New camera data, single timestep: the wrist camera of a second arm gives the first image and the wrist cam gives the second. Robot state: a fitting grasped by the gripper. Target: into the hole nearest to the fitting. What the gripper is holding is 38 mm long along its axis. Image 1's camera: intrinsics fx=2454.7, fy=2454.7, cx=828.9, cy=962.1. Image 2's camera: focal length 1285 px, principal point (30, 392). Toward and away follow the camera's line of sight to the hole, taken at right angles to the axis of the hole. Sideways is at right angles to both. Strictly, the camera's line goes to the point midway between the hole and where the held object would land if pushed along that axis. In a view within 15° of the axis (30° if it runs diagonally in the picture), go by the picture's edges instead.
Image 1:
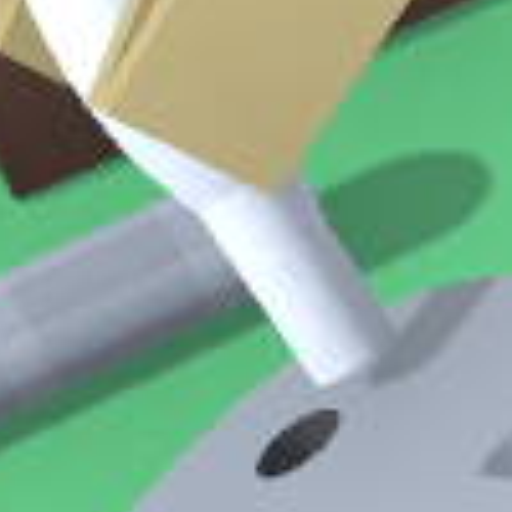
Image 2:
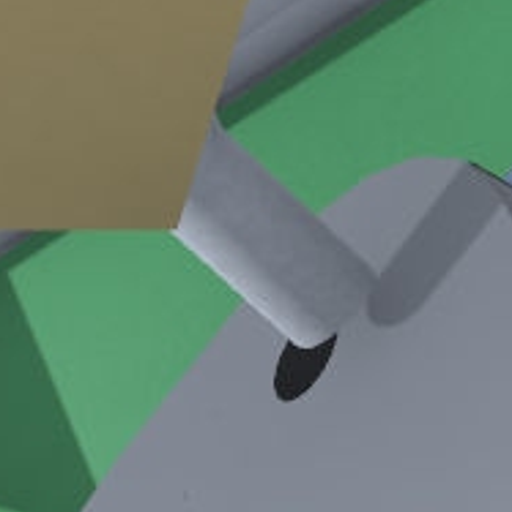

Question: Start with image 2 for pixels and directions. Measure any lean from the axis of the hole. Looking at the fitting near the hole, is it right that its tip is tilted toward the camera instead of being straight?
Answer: Yes

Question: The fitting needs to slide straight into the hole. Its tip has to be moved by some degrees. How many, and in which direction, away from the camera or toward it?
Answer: 7 degrees, away from the camera.

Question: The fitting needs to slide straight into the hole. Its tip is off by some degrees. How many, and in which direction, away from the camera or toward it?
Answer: 7 degrees, toward the camera.

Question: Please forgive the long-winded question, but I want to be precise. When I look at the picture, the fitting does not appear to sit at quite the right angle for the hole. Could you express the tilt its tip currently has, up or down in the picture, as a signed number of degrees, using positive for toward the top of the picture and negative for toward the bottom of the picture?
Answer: -14°

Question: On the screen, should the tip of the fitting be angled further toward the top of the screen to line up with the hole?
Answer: Yes

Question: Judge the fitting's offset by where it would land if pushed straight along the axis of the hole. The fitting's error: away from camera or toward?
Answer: Toward the camera.

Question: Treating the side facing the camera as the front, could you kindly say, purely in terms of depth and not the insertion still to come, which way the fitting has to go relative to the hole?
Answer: Toward the back

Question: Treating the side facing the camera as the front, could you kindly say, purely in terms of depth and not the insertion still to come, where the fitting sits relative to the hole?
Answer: In front of it

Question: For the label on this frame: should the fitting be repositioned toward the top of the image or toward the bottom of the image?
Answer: Bottom
